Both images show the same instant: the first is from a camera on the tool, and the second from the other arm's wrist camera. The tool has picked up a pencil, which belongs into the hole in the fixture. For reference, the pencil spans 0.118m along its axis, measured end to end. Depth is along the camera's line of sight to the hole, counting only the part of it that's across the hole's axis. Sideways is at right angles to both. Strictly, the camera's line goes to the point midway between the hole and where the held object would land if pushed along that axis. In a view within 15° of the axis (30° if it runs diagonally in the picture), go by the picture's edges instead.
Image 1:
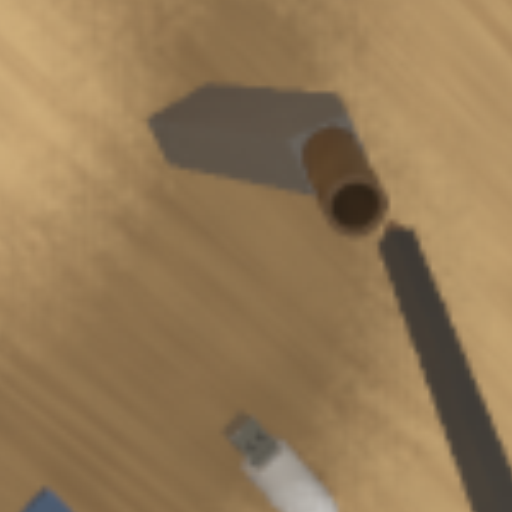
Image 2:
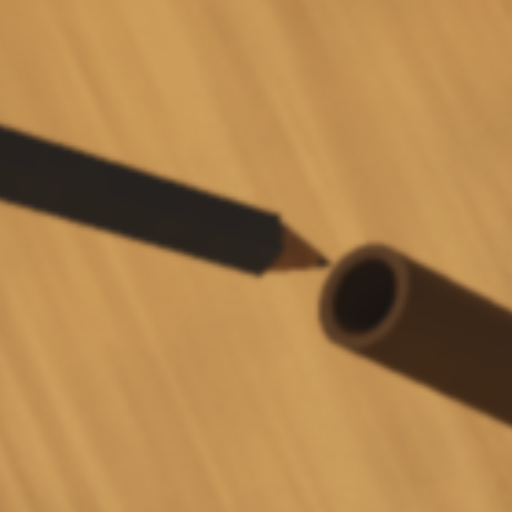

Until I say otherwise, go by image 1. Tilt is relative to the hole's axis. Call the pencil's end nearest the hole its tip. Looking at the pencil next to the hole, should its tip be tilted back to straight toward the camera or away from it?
Its tip should be tilted back away from the camera.
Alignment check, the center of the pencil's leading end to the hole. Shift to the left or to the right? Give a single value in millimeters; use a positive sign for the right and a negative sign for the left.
-4.1
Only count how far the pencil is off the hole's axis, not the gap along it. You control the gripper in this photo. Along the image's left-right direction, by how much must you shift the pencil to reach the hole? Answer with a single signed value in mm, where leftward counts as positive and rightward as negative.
+4.1 mm
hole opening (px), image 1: [355, 206]
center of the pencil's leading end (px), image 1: [389, 221]
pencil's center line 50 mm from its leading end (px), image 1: [445, 366]
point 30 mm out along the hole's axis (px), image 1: [382, 261]
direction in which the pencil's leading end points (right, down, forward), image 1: [0.00, -0.44, 0.90]
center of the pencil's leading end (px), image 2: [328, 263]
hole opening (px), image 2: [362, 295]
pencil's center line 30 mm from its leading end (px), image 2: [97, 192]
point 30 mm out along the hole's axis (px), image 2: [152, 191]
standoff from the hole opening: 10.2 mm
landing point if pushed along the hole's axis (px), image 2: [395, 297]
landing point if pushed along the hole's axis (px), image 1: [380, 203]
